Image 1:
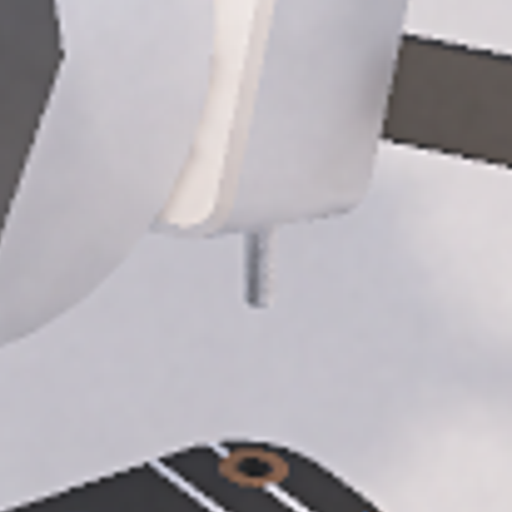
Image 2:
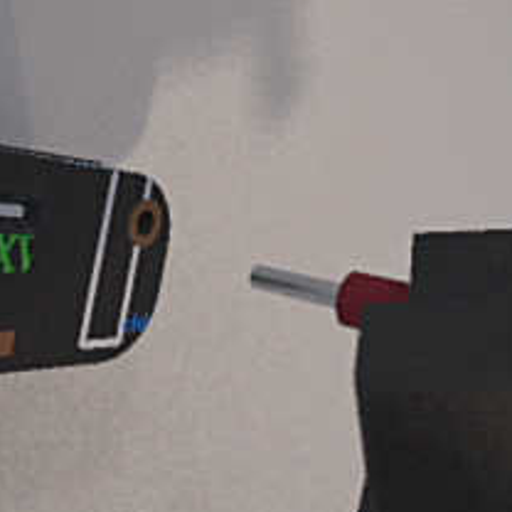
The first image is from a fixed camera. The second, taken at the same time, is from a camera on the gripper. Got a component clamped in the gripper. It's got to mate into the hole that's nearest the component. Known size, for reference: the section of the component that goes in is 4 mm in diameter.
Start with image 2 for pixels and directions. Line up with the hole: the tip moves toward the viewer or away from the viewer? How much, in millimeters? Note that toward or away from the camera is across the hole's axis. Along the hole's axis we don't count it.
Away, 4.1 mm
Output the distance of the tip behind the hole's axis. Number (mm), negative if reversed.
-4.1
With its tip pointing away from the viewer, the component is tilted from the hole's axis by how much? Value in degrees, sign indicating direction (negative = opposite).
3
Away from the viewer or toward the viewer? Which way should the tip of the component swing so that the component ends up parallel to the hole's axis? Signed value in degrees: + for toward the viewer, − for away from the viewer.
3
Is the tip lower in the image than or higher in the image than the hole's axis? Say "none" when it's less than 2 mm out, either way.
Lower
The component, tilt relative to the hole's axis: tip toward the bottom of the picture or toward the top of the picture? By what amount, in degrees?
0 degrees
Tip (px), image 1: x=259, y=303
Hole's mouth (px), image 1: x=253, y=467
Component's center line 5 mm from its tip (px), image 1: x=260, y=267
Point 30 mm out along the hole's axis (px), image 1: x=269, y=259
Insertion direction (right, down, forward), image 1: [-0.02, 0.86, 0.51]
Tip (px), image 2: x=254, y=276
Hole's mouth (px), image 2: x=145, y=223
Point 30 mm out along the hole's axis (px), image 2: x=287, y=253
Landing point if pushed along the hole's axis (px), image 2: x=123, y=246
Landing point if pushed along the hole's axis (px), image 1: x=245, y=493
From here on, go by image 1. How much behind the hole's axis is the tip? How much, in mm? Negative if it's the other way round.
-6.2
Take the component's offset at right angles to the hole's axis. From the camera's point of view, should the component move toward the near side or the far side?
Toward the far side.
